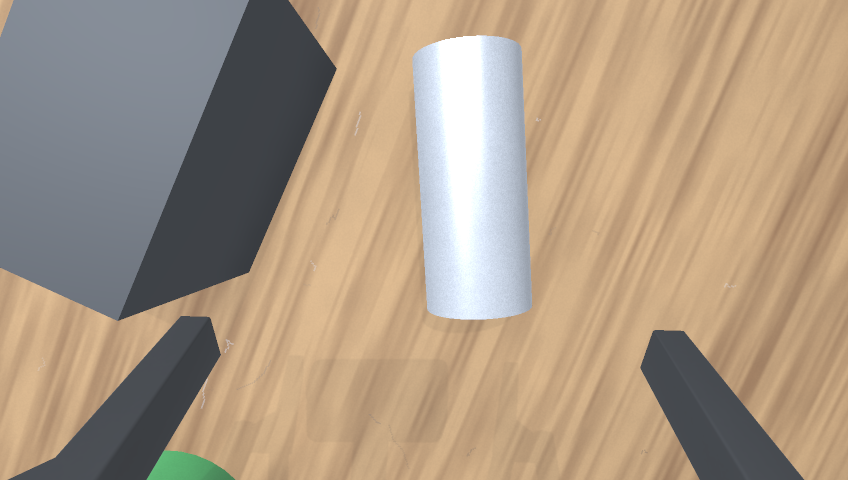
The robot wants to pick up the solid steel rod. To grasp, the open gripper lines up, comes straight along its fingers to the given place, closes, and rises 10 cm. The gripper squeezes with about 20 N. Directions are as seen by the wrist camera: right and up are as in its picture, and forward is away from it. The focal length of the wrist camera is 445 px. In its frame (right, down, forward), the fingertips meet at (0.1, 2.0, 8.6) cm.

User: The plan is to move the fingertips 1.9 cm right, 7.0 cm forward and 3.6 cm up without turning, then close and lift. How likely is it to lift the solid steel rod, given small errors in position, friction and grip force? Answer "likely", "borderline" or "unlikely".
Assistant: borderline

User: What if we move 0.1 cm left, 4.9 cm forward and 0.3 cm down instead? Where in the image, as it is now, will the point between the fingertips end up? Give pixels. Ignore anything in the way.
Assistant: (423, 315)

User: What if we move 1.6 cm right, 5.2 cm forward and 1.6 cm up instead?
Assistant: (479, 253)

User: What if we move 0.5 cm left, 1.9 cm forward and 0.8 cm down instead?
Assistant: (406, 360)

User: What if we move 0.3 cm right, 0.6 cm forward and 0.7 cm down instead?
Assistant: (442, 370)

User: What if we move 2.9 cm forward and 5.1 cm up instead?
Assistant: (427, 120)

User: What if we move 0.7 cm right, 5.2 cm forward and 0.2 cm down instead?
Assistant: (449, 309)

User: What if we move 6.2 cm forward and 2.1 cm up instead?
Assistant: (427, 237)
